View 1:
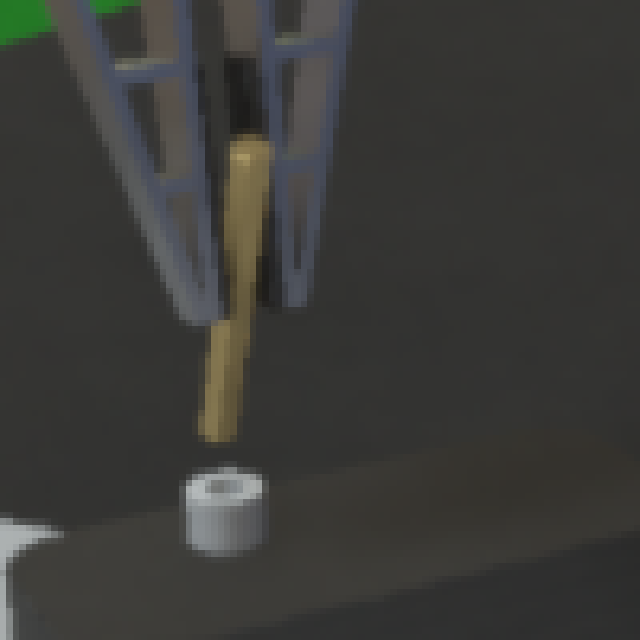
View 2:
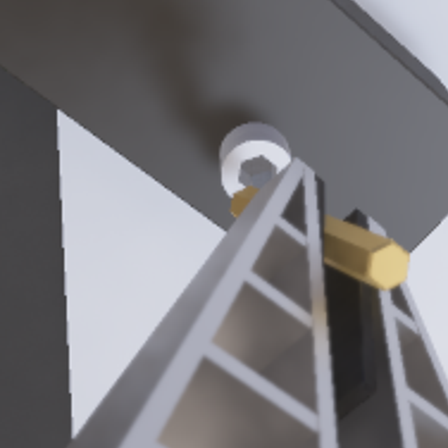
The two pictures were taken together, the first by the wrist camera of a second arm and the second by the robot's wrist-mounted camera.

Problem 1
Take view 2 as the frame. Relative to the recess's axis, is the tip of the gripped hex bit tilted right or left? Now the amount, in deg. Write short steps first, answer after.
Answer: Tip at (246, 204)
30 mm back along its center line: (323, 237)
If it were straight, that would be at (260, 308)
The difference has a component of 72.6 px right
At about 8.5 px/mm, that's 72.6 / 8.5 = 8.5 mm
Its back end leans asin(8.5 / 30) = 16° that way, so its tip points left
Answer: Left, 16°

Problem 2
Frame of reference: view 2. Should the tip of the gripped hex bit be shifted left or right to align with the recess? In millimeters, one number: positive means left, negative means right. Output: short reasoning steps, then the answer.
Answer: Tip at (246, 204), recess at (257, 174)
Gap along the axis ≈ 7.4 mm
Pushed straight in, it lands at (243, 183)
Its miss has a component of 15.3 px left
Scale that way ≈ 6.79 px/mm
Offset = 15.3 / 6.79 = 2.3 mm
Answer: -2.3

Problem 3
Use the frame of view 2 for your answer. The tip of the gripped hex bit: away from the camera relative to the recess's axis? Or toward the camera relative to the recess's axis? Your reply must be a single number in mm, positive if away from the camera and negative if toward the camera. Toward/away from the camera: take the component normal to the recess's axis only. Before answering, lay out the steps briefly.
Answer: View 2: tip at (246, 204), recess at (257, 174)
View 1: tip at (218, 431), recess at (224, 487)
Let g be the gap along the axis, d the offset away from view 2's camera, and s the offset to the right in view 2
s ≈ -2.3 mm
In view 2 it looks 4.0 mm out along the axis: 0.39 g + 0.92 d + 0.02 s = 4.0
In view 1 it looks 7.8 mm out along the axis: 0.91 g + 0.14 d - 0.39 s = 7.8
Solving: g = 7.4 mm, d = 1.3 mm
Answer: 1.3

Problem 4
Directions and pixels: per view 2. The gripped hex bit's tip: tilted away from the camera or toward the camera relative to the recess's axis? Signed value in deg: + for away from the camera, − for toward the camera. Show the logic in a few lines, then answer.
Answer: Tip at (246, 204)
30 mm back along its center line: (323, 237)
If it were straight, that would be at (260, 308)
The difference has a component of 52.0 px toward the camera
At about 7.43 px/mm, that's 52.0 / 7.43 = 7.0 mm
Its back end leans asin(7.0 / 30) = 13° that way, so its tip points away from the camera
Answer: 13
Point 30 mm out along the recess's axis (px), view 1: (213, 283)
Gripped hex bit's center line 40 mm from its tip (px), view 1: (246, 202)
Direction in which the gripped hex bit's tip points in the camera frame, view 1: [-0.10, 0.68, 0.73]
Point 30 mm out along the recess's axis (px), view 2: (273, 267)
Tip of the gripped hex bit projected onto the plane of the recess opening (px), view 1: (221, 480)

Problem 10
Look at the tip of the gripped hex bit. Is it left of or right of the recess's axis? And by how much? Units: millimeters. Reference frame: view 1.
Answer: Left, 0.4 mm
